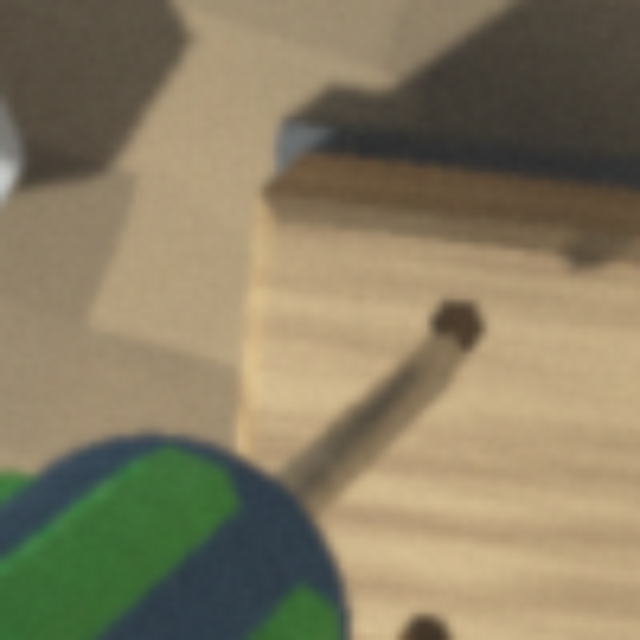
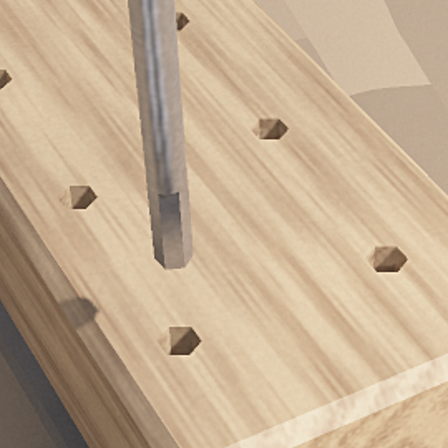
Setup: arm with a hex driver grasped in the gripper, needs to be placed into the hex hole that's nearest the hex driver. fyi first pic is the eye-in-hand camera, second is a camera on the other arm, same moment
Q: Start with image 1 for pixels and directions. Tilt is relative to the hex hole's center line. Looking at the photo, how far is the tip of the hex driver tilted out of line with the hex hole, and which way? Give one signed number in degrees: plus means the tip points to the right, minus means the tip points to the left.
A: 2°
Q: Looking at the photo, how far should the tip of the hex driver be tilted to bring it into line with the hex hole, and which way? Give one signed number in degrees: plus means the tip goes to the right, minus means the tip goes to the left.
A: -2°
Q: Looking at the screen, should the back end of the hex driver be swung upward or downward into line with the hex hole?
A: downward
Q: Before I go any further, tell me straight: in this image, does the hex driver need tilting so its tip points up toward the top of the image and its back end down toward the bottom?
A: Yes
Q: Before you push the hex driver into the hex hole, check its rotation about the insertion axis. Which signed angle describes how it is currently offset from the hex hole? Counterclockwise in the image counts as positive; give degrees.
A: +7°
